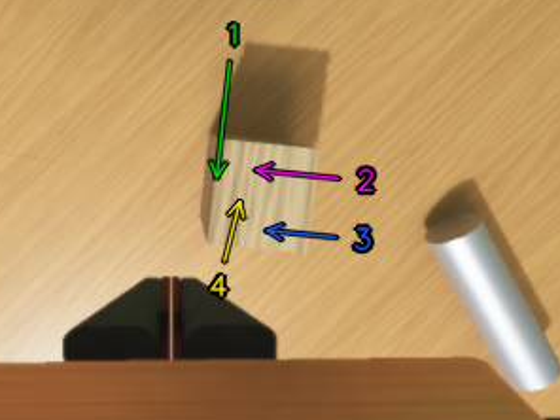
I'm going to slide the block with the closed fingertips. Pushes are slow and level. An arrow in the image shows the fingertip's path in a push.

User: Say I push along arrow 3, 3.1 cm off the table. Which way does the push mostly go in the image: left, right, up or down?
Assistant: left

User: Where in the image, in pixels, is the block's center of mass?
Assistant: (252, 186)

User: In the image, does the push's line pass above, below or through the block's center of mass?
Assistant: Below it

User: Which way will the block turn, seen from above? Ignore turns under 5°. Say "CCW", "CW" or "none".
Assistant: CW
